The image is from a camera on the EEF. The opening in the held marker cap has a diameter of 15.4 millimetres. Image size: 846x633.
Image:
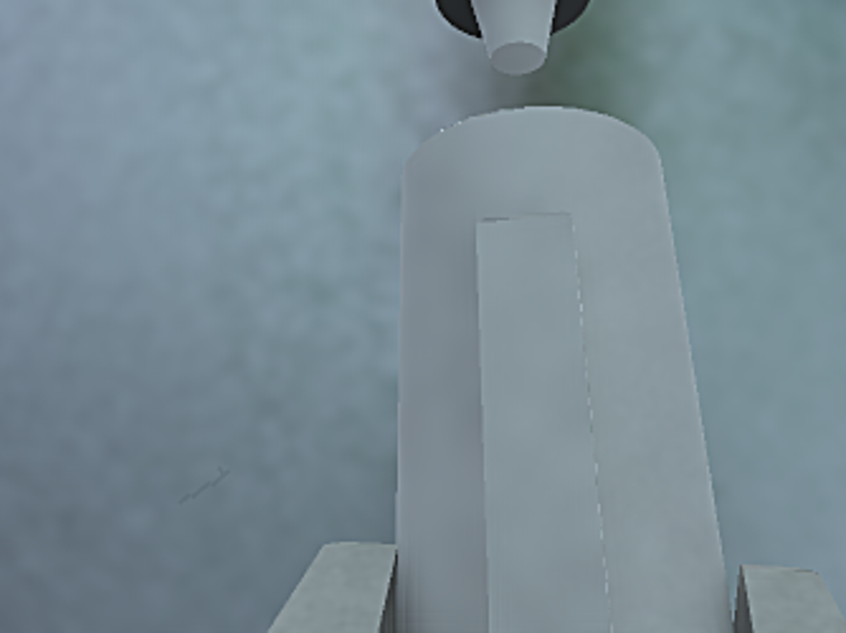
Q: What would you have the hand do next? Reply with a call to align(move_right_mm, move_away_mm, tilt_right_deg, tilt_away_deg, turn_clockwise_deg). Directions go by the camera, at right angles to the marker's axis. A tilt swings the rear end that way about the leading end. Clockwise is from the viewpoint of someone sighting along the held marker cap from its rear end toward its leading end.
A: align(-0.4, 0.3, 0, 0, 0)
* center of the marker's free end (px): [517, 58]
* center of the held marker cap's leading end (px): [531, 175]
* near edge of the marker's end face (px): [516, 42]
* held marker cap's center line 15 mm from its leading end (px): [546, 384]
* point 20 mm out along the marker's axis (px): [533, 302]
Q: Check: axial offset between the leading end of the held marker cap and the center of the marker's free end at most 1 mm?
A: no
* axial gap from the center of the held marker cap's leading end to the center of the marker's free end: 10.6 mm
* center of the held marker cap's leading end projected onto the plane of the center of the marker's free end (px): [523, 56]
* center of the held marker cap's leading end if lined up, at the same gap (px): [525, 177]
